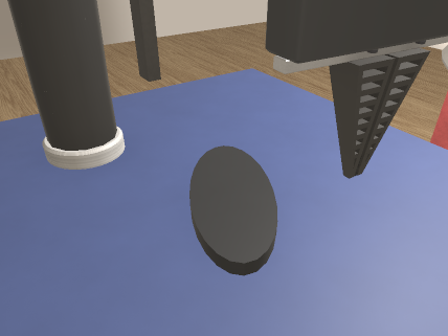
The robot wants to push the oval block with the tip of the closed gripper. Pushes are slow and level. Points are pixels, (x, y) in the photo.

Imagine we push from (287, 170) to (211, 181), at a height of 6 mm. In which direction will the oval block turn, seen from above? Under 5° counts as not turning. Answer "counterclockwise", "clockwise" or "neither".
counterclockwise

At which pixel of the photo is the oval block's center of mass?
(231, 198)
